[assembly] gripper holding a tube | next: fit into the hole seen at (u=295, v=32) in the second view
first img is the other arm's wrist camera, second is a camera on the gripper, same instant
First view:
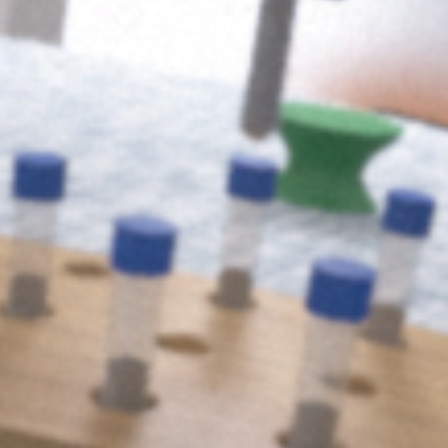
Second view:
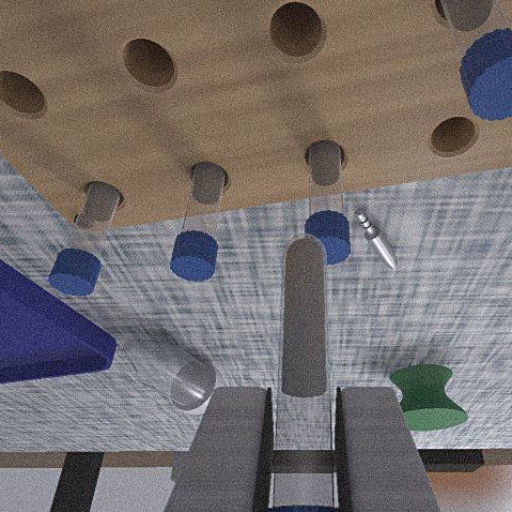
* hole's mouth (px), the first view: x=184, y=343
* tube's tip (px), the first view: x=255, y=143
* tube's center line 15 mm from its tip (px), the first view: x=267, y=69
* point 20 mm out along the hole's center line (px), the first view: x=198, y=242
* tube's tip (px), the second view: x=304, y=239
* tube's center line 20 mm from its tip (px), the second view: x=304, y=331
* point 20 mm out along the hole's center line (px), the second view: x=294, y=91
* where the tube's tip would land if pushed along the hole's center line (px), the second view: x=305, y=121
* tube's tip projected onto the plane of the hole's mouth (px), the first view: x=227, y=318
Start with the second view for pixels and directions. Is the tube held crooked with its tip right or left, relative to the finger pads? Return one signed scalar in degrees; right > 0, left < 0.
0
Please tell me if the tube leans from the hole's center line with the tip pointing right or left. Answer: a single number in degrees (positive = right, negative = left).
0
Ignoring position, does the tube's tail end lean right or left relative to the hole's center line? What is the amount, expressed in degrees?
0°
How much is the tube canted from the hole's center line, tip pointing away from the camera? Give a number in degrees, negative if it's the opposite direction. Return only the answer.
0
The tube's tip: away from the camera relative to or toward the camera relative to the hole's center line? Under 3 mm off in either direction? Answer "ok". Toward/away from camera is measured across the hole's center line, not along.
away
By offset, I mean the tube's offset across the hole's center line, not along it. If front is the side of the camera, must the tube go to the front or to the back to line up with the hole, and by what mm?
To the front, 20.3 mm.
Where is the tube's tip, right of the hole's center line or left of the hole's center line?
right
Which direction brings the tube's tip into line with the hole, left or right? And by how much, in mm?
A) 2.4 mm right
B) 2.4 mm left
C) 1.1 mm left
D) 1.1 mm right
B
